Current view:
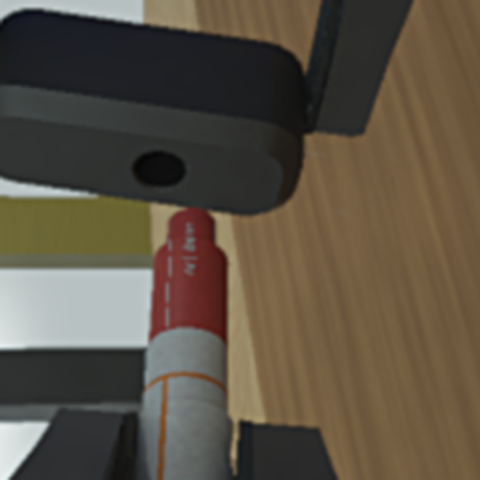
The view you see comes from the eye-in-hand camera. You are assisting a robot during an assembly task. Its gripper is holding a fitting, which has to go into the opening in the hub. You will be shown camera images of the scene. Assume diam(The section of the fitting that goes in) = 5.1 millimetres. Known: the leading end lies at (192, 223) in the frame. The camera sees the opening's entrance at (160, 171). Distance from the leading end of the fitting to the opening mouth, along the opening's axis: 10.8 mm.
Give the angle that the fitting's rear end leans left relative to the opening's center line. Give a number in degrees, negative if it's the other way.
-3

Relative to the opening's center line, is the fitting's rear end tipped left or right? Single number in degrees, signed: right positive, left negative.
3

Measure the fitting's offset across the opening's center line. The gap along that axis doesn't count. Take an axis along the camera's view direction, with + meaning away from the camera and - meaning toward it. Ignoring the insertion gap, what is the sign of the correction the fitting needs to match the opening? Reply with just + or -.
+

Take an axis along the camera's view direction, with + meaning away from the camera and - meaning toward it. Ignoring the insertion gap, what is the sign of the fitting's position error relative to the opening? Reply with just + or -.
-
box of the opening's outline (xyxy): [134, 152, 186, 189]
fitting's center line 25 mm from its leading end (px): (184, 435)
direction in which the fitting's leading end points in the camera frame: [0.06, -0.74, 0.67]
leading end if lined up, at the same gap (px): (150, 244)
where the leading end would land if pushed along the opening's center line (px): (199, 149)
